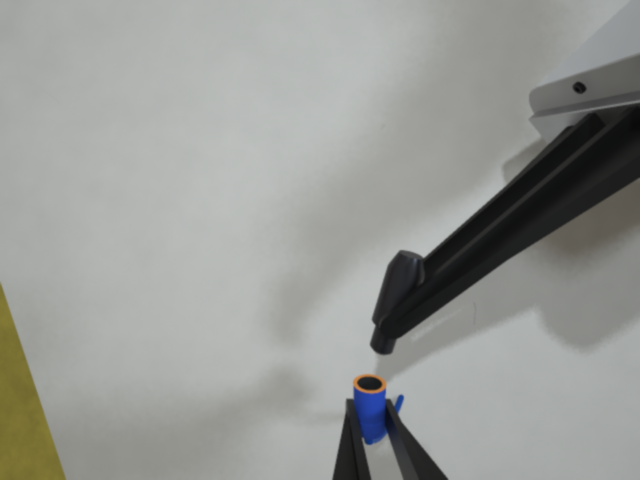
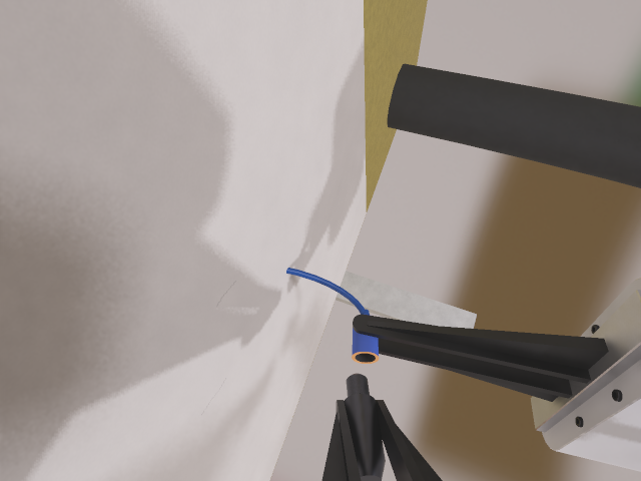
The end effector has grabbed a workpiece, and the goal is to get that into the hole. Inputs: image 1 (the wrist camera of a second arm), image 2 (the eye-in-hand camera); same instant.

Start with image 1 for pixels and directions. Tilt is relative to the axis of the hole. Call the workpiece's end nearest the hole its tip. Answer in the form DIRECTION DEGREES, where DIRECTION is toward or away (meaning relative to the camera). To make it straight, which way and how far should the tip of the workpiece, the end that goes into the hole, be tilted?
toward 4
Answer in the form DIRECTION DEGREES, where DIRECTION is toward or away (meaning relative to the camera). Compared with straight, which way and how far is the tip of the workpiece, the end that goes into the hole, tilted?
away 4
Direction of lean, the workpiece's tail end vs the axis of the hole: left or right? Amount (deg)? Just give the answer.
right, 14 deg
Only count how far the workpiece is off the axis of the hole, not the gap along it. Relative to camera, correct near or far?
Near
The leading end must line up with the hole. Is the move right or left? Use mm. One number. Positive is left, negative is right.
5
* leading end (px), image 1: (380,350)
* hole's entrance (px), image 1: (369,383)
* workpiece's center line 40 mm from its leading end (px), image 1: (406,270)
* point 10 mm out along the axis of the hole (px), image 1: (369,362)
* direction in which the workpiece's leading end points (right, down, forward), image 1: [-0.22, 0.93, 0.30]
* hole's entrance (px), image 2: (365,357)
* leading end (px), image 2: (356,378)
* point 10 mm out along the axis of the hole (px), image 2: (365,375)
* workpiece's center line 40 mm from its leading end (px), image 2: (366,462)
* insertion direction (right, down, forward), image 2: [0.09, -0.73, 0.67]
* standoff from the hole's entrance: 14 mm
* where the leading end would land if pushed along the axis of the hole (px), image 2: (356,352)
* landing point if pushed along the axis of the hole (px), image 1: (379,377)
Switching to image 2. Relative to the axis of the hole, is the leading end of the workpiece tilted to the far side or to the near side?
far side
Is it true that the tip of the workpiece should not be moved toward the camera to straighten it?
No
